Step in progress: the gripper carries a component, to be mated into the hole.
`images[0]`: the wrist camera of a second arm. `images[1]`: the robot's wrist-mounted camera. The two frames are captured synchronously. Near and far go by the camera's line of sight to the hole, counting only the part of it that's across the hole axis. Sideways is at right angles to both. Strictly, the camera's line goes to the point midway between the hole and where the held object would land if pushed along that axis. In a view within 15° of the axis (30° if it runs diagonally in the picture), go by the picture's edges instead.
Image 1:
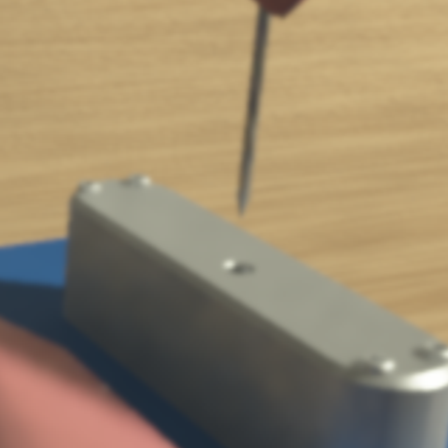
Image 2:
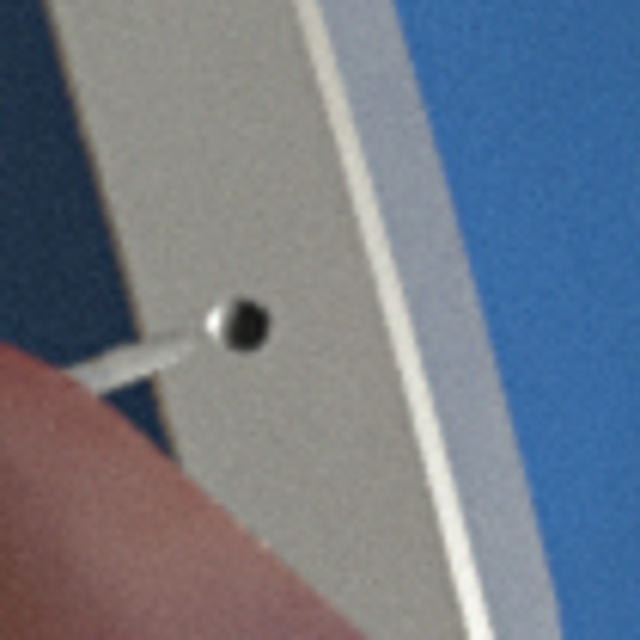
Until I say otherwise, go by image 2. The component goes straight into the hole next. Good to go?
Yes. It's lined up and straight, so slide it straight in.
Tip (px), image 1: (241, 217)
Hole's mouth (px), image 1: (239, 268)
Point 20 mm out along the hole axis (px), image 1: (252, 150)
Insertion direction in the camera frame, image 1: [-0.03, 0.93, 0.37]
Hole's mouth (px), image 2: (241, 326)
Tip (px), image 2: (196, 337)
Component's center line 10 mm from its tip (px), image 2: (144, 357)
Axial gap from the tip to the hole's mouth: 8.7 mm
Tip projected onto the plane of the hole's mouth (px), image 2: (235, 321)
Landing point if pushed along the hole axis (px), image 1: (235, 267)
